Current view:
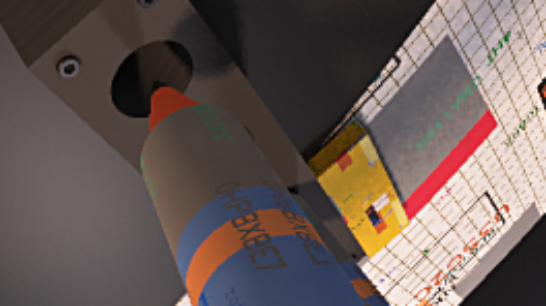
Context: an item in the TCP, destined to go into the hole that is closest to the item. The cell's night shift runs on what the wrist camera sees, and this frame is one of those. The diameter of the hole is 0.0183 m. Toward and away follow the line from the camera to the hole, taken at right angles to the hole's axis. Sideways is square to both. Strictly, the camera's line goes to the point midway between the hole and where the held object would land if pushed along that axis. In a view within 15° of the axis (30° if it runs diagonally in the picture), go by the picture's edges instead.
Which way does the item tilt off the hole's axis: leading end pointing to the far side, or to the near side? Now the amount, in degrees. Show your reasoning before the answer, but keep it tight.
If it were straight, the item would be seen about 44° from end-on
It's seen about 26° from end-on
Its back end leans 44 - 26 = 18° to the near side, so its leading end points to the far side
So: far side, 18°

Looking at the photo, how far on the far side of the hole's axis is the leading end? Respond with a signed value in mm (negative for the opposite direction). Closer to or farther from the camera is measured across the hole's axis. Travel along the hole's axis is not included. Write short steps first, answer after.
Leading end at [156, 84], hole at [152, 80]
Gap along the axis ≈ 2.6 mm
Pushed straight in, it lands at [150, 77]
Its miss has a component of 3.1 px to the near side
Scale that way ≈ 3.67 px/mm
Offset = 3.1 / 3.67 = 0.8 mm
So: -0.8

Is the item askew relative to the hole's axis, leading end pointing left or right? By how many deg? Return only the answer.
right, 4°
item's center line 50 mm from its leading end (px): [231, 224]
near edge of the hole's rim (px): [130, 53]
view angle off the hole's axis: 44°
